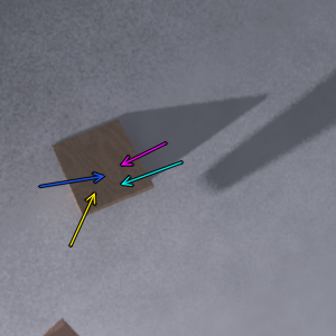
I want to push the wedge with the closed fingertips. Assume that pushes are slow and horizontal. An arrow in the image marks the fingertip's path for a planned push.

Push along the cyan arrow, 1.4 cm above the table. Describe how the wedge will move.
It slides, and turns clockwise by about 10° (seen from above).
